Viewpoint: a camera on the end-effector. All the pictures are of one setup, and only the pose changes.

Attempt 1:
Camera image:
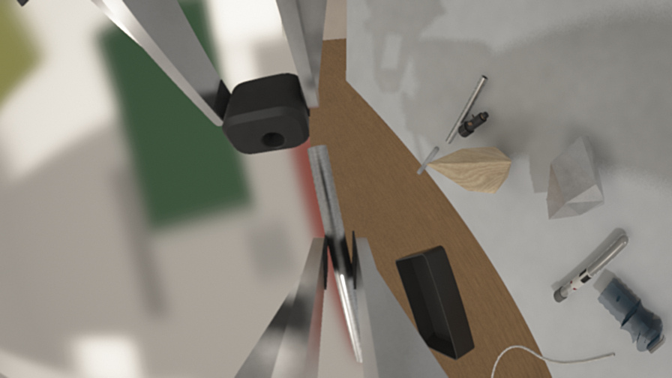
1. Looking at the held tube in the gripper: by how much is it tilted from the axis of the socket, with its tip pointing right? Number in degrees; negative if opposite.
-12
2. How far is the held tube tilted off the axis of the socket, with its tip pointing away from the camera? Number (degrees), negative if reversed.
-27
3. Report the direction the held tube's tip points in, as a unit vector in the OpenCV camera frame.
[-0.21, -0.98, -0.02]
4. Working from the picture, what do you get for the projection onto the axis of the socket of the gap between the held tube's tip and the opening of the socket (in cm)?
0.57 cm

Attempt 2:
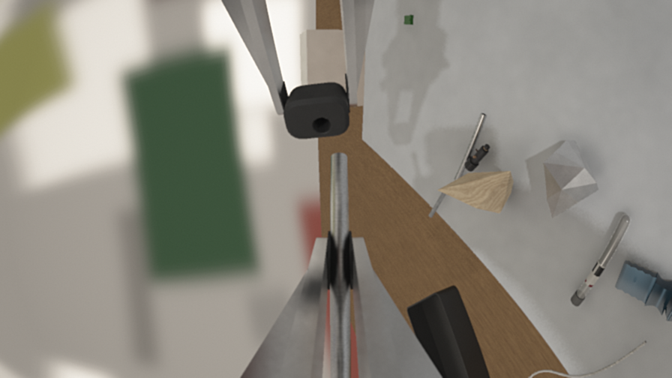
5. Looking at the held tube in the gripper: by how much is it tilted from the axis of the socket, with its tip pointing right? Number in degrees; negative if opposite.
1
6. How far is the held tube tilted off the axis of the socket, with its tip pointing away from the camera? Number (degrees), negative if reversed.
-19
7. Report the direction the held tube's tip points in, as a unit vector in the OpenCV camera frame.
[0.00, -0.90, 0.44]
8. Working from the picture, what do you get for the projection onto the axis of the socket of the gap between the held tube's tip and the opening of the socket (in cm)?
2.29 cm
